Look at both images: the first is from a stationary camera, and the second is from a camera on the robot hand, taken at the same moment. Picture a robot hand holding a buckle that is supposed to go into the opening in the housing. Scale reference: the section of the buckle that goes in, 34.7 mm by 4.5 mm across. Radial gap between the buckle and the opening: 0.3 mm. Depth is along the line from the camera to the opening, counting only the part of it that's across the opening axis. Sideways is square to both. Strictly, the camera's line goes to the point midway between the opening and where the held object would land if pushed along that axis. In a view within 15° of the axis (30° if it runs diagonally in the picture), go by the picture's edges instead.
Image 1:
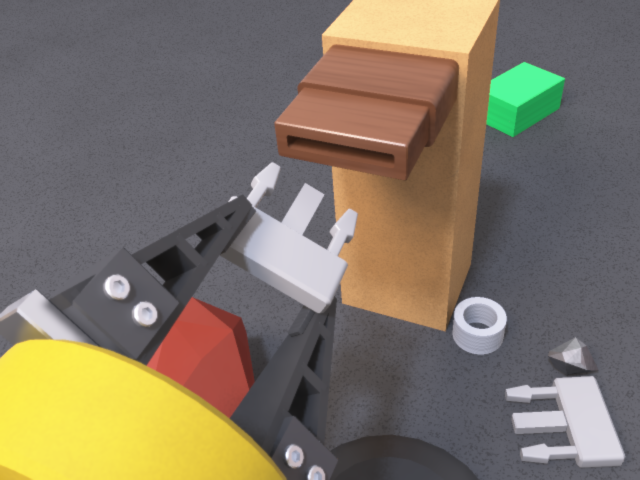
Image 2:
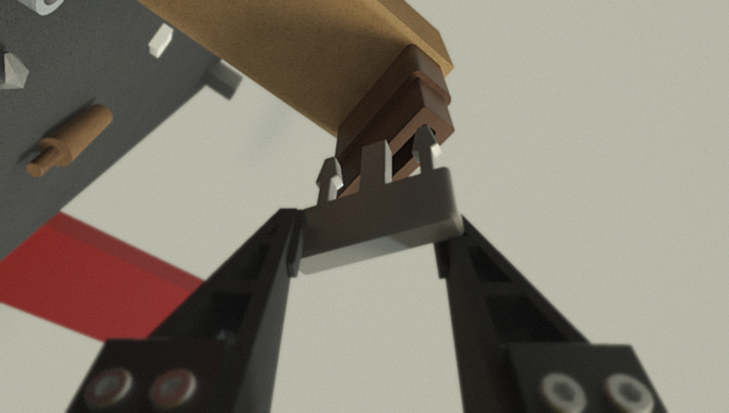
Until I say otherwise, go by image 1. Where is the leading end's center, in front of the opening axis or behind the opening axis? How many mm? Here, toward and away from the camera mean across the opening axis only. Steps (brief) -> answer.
Image 1: leading end at (312, 192), opening at (339, 151)
Image 2: leading end at (376, 148), opening at (391, 167)
Let g be the gap along the axis, d the offset away from image 1's camera, and s the offset to the right in image 1
s ≈ 0.4 mm
In image 1 it looks 15.1 mm out along the axis: 0.66 g + 0.75 d = 15.1
In image 2 it looks -5.7 mm out along the axis: 0.54 g - 0.81 d + 0.23 s = -5.7
Solving: g = 8.4 mm, d = 12.7 mm
Answer: 12.7 mm behind
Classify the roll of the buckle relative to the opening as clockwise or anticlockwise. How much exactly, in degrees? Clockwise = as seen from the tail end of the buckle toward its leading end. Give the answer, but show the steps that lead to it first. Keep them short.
Across its leading end, its midline runs from (269, 166) to (355, 218)
Matched to the opening, that would run from (266, 184) to (360, 200)
So it's rolled about 29° clockwise
Answer: 29° clockwise
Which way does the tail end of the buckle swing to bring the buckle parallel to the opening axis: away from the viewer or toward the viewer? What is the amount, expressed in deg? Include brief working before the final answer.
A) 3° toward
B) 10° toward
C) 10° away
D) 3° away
Leading end at (312, 192)
30 mm back along its center line: (276, 255)
If it were straight, that would be at (269, 255)
The difference has a component of 4.0 px toward the viewer
At about 2.19 px/mm, that's 4.0 / 2.19 = 1.8 mm
Its tail end leans asin(1.8 / 30) = 3° that way, so its leading end points away from the viewer
Answer: D
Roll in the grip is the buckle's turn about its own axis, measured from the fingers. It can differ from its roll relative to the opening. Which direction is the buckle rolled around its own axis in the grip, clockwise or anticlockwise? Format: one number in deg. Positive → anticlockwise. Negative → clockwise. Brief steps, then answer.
Across its leading end, its midline runs from (269, 166) to (355, 218)
Square in the fingers, that would run from (279, 155) to (343, 227)
So it's rolled about 23° anticlockwise
Answer: 23
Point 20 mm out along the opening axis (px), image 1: (312, 190)
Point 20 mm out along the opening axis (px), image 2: (394, 206)
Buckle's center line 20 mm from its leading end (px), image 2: (375, 194)
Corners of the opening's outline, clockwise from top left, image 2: (424, 122), (437, 132), (362, 207), (350, 199)
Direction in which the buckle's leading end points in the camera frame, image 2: [0.04, -0.66, 0.75]
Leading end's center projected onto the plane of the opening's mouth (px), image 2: (376, 134)
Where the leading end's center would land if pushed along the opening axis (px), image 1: (323, 176)
